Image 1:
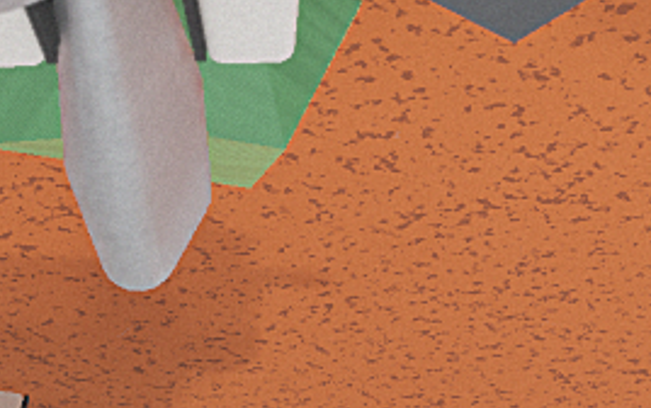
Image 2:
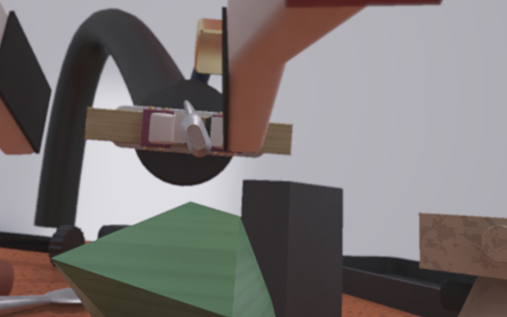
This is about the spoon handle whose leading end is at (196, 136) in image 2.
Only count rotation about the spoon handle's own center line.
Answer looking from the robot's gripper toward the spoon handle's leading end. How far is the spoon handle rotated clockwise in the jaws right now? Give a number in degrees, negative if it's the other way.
27.4
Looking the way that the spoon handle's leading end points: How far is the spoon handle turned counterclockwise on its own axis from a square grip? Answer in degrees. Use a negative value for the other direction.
-27.4
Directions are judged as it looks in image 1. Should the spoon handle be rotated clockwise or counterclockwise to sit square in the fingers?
Counterclockwise
